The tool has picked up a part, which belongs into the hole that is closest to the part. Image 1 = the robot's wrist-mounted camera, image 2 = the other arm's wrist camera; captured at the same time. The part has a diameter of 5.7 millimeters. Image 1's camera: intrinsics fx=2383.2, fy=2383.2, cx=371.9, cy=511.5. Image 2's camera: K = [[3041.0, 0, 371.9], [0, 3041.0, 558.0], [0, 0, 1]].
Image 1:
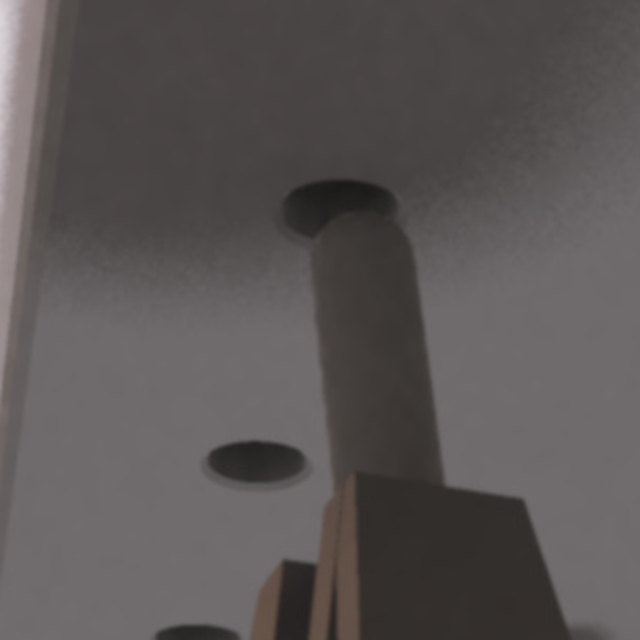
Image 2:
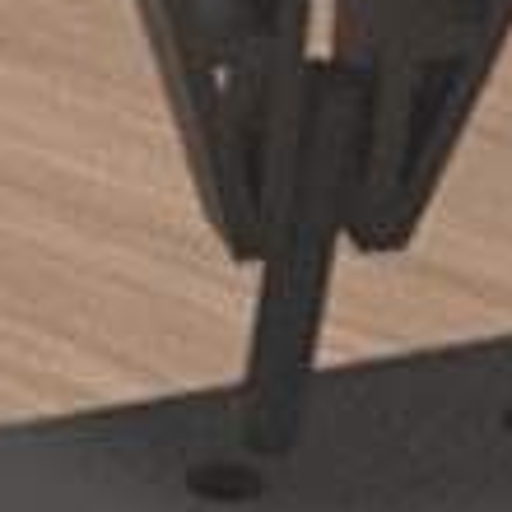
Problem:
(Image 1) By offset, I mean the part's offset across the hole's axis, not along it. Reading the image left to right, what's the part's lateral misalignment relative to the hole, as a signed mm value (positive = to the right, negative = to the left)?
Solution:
+0.9 mm
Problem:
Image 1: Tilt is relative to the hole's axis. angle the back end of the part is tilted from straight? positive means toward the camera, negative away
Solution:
+3°
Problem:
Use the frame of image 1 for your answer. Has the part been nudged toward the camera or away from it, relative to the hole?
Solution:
Toward it
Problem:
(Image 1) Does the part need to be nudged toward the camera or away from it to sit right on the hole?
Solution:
Away from it
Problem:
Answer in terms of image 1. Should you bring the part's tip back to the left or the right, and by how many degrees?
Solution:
The right, 5°
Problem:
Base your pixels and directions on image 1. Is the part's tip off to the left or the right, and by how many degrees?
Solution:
The left, 5°
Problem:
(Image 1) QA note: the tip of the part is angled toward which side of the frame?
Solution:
Left
